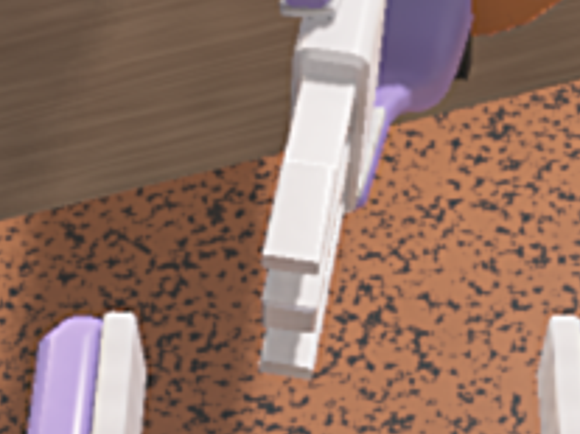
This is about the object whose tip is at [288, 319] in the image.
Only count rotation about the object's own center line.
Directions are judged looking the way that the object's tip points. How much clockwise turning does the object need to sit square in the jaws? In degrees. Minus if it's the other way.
9.6

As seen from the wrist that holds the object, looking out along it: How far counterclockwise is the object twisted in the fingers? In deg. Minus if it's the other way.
9.6

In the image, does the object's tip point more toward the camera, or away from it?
toward

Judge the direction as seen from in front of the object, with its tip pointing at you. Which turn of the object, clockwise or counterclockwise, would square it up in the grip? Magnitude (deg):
counterclockwise, 9.6°

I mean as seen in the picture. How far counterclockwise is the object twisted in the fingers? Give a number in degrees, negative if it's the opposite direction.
-9.6
